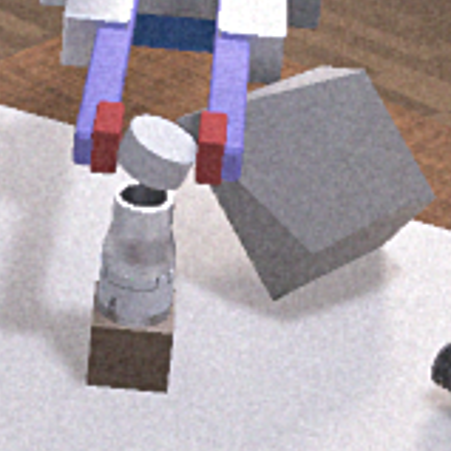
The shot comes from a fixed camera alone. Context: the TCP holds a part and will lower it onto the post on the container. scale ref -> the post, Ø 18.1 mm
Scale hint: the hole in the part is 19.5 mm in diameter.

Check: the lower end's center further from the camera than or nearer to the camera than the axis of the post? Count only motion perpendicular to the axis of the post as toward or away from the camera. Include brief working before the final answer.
Lower end at (148, 167), post at (144, 195)
Gap along the axis ≈ 6.0 mm
Pushed straight on, it lands at (147, 184)
Its miss has a component of 11.0 px further from the camera
Scale that way ≈ 1.69 px/mm
Offset = 11.0 / 1.69 = 6.5 mm
Answer: Further
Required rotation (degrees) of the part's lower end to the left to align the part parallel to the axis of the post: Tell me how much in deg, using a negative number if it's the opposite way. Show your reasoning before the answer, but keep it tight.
Lower end at (148, 167)
10 mm back along its center line: (163, 142)
If it were straight, that would be at (151, 138)
The difference has a component of 12.2 px to the right
At about 3.41 px/mm, that's 12.2 / 3.41 = 3.6 mm
Its rear end leans asin(3.6 / 10) = 21° that way, so its lower end points to the left
Answer: -21
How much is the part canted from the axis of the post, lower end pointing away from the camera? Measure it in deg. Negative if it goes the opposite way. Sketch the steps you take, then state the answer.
Lower end at (148, 167)
10 mm back along its center line: (163, 142)
If it were straight, that would be at (151, 138)
The difference has a component of 0.4 px nearer to the camera
At about 1.63 px/mm, that's 0.4 / 1.63 = 0.2 mm
Its rear end leans asin(0.2 / 10) = 1° that way, so its lower end points further from the camera
Answer: 1
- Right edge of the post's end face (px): (174, 198)
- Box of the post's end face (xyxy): [113, 180, 174, 211]
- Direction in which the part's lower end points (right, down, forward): [-0.35, 0.77, 0.54]
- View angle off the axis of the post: 59 deg
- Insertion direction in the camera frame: [-0.01, 0.87, 0.49]
